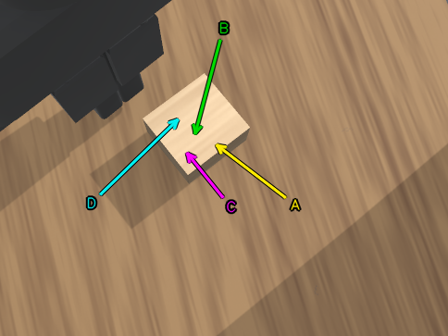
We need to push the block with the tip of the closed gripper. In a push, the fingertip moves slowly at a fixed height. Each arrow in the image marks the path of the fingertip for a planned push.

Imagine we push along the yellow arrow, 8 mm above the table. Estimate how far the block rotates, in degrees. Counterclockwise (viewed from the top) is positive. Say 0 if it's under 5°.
0
